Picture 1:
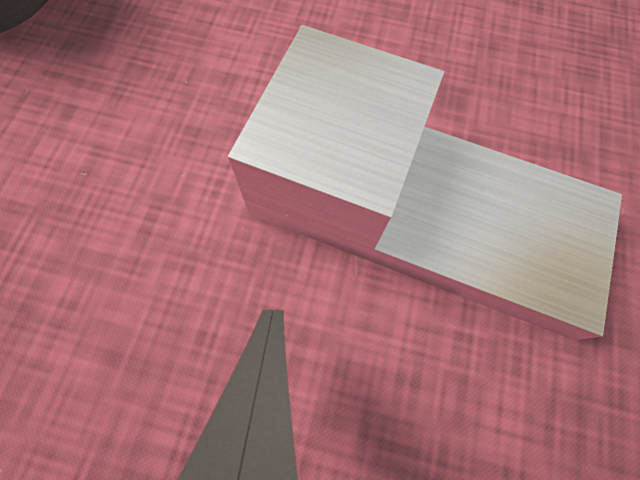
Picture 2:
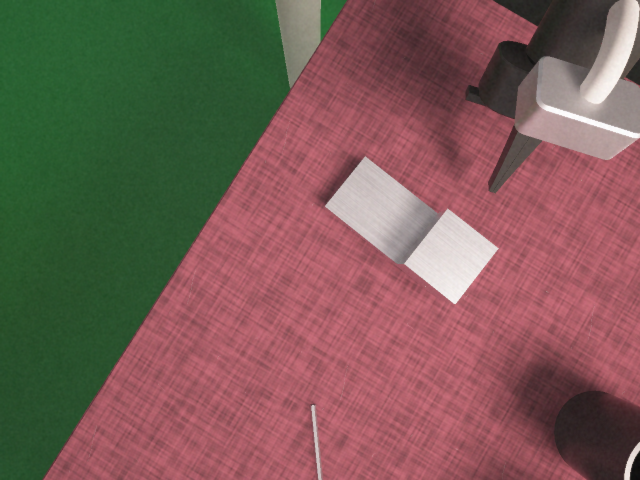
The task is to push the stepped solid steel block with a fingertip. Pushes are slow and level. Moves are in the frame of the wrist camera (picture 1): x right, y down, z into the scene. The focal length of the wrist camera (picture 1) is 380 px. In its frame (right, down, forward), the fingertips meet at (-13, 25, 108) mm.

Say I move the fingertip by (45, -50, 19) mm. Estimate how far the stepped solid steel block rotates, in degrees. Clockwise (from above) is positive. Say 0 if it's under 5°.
-14

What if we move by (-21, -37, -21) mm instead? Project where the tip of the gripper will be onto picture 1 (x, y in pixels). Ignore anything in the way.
(168, 189)

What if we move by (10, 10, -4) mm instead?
(309, 366)

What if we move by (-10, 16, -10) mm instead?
(231, 399)

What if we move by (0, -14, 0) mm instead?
(273, 280)

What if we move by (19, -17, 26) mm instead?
(335, 262)

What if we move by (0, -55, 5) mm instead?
(276, 141)
